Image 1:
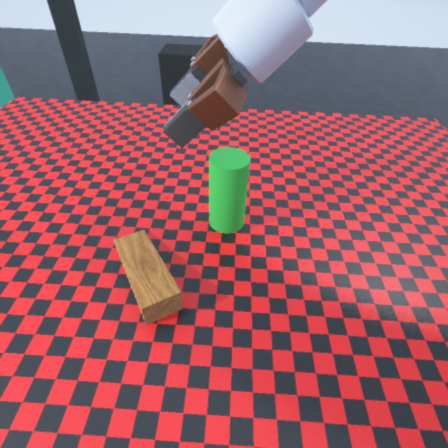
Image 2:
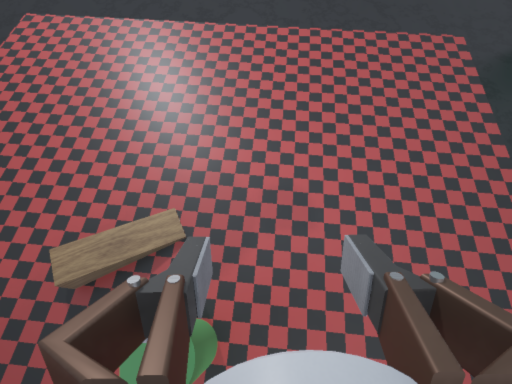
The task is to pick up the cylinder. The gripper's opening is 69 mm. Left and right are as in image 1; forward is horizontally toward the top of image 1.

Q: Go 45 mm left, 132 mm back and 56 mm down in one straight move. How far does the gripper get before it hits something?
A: All the way
